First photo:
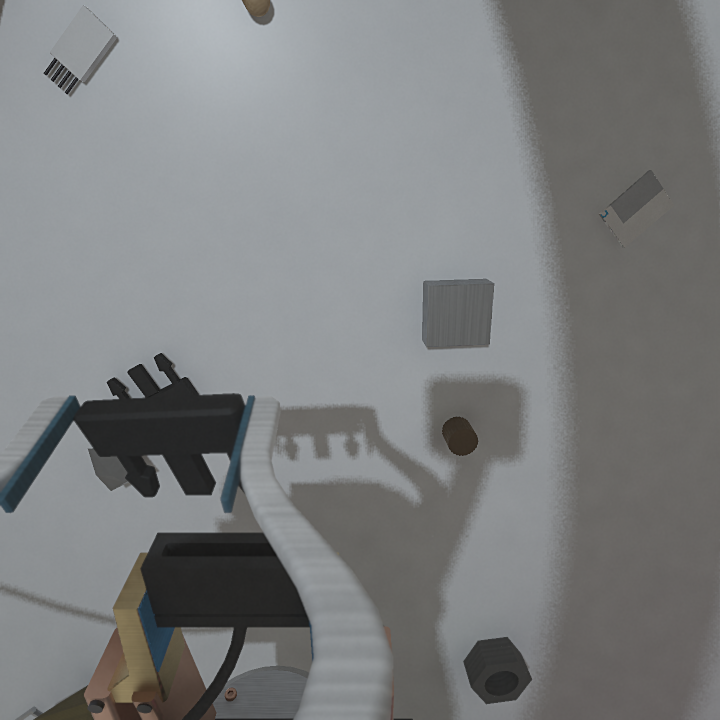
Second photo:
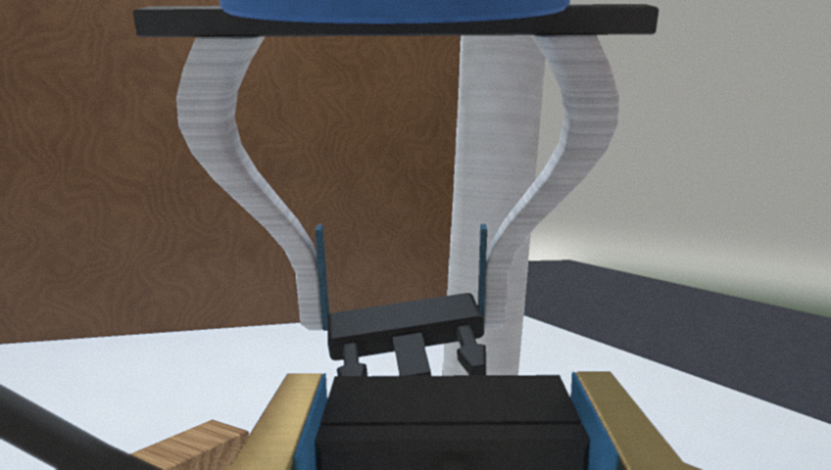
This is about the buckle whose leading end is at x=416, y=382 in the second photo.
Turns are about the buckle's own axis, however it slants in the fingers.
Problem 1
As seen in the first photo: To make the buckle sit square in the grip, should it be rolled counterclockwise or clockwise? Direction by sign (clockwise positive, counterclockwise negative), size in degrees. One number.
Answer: -5
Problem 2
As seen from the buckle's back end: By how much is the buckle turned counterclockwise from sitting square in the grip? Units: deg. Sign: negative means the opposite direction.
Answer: -5
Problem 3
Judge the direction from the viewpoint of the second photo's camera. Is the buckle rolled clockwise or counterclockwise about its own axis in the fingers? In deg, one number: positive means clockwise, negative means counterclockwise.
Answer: -5
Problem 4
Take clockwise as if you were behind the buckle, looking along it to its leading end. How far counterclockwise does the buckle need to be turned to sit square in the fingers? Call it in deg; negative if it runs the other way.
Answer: 5
